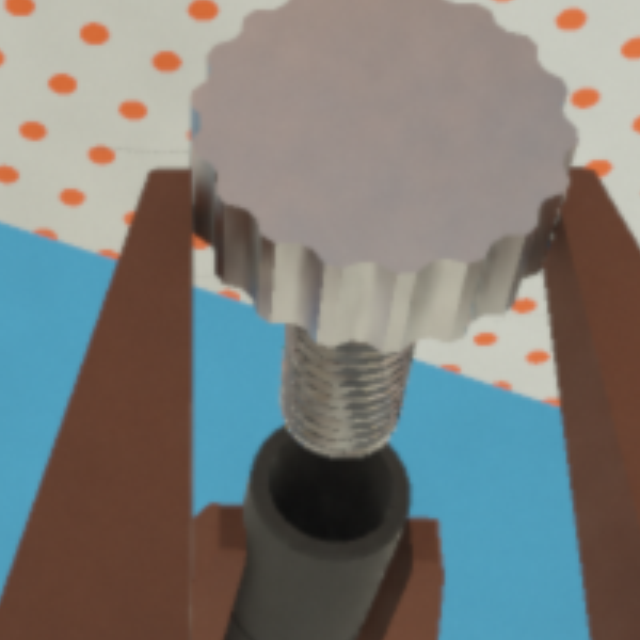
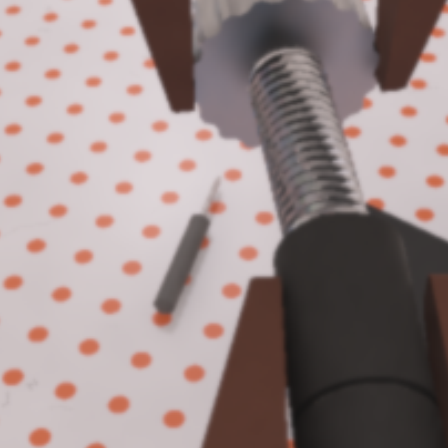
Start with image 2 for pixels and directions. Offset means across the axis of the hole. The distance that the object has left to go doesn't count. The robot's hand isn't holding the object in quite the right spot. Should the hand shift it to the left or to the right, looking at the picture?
It should shift it to the right.

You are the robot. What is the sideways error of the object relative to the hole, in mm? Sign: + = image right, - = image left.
-0.8 mm

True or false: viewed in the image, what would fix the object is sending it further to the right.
True

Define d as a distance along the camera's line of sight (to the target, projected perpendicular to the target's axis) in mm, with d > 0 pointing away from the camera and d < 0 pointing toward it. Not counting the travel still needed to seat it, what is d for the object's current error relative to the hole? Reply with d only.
4.6

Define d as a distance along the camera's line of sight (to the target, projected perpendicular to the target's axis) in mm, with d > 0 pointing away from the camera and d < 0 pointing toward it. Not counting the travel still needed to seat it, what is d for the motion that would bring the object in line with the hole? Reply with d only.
-4.6

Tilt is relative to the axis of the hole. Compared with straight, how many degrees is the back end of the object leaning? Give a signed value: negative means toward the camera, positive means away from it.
-1.6°

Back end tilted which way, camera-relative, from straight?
Toward the camera.

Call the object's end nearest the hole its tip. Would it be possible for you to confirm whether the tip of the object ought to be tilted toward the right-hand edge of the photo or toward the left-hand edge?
It ought to be tilted toward the left-hand edge.
